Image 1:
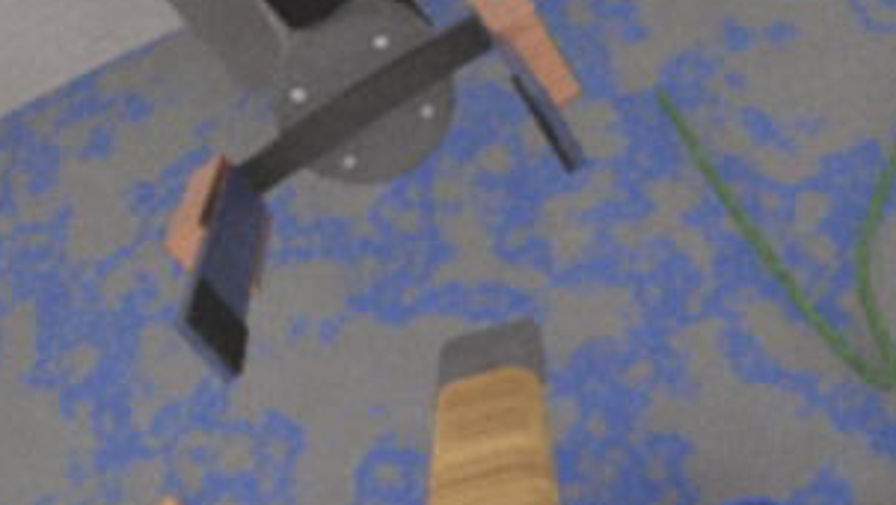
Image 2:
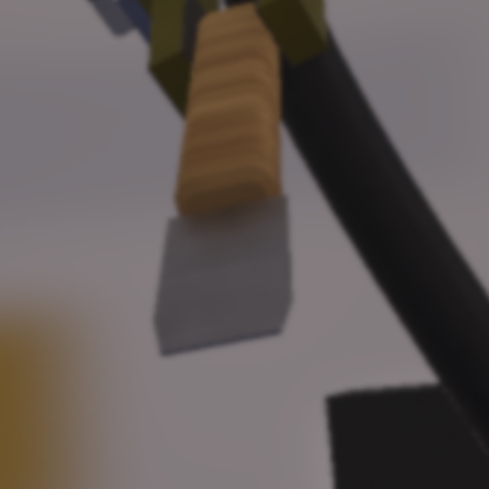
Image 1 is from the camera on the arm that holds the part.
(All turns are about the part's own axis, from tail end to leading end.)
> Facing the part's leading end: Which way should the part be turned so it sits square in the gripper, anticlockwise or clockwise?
anticlockwise
